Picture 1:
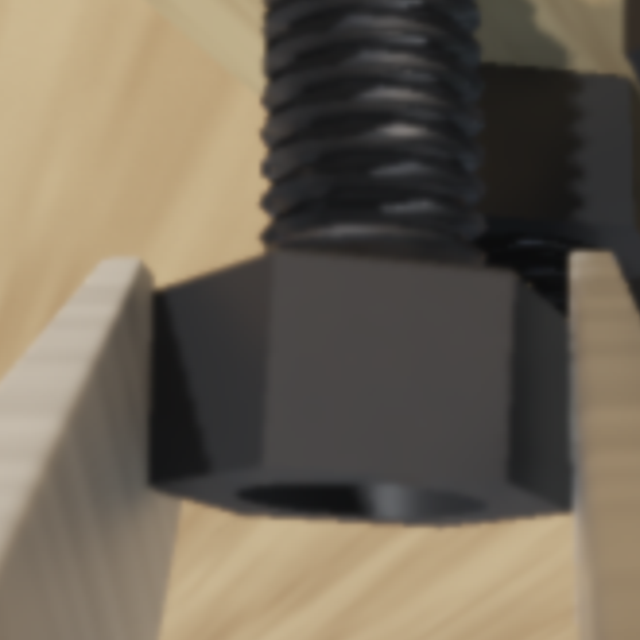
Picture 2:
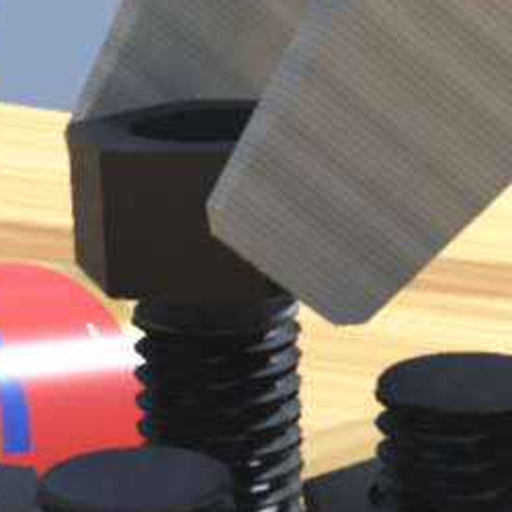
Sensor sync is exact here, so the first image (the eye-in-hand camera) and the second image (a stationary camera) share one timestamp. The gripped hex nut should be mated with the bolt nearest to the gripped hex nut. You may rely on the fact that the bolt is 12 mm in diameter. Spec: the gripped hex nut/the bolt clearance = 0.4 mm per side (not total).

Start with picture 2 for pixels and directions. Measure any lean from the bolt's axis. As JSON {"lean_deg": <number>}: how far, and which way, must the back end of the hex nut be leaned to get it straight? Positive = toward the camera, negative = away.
{"lean_deg": 3}
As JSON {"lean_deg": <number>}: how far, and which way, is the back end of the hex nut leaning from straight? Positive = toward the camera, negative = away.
{"lean_deg": -3}
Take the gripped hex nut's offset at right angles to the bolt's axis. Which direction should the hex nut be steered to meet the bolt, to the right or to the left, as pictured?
It should be steered to the left.
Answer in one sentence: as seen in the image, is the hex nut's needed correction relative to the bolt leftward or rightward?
Its needed correction is leftward.
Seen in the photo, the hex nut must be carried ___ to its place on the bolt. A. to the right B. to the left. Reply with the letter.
B
